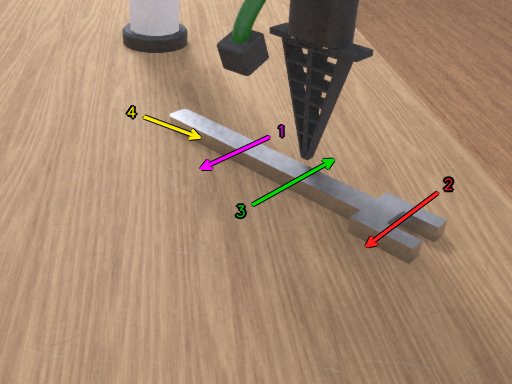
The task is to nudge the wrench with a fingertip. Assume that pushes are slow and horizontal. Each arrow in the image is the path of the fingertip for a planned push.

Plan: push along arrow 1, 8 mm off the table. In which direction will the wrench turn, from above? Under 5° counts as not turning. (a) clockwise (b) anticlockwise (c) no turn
b
